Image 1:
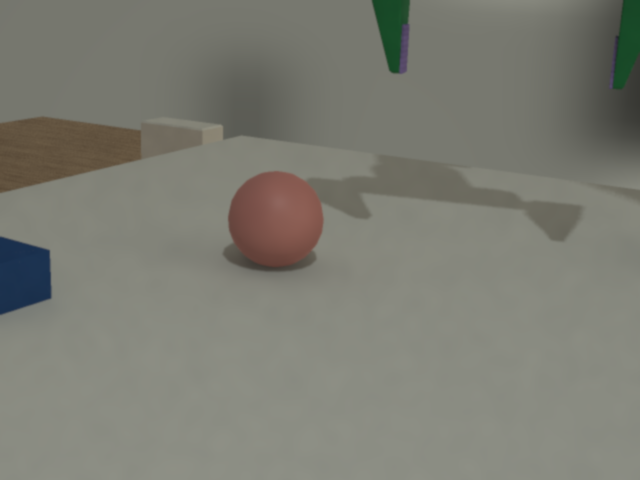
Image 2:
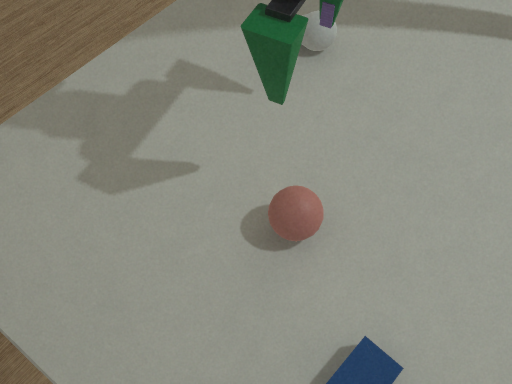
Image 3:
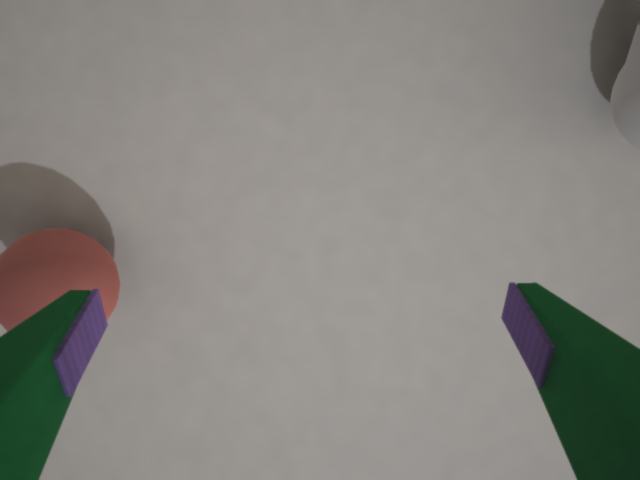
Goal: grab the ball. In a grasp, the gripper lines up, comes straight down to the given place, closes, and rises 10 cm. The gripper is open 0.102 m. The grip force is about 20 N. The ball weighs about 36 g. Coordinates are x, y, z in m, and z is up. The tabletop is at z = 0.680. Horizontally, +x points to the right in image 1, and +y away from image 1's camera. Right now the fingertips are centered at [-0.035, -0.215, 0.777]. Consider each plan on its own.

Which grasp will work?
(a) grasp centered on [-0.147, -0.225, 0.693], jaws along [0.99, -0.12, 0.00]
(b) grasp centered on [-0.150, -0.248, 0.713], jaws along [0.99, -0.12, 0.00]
(a)

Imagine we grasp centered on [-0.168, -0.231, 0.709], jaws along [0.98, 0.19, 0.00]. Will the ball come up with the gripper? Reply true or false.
true

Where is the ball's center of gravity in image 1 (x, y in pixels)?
[275, 219]

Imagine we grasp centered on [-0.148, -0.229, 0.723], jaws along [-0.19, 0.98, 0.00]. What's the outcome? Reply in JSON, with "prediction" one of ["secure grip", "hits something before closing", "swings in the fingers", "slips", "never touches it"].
{"prediction": "slips"}

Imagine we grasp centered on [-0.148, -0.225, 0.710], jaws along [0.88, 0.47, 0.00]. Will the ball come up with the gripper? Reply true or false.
true

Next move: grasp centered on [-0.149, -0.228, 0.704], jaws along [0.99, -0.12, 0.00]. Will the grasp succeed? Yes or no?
Yes
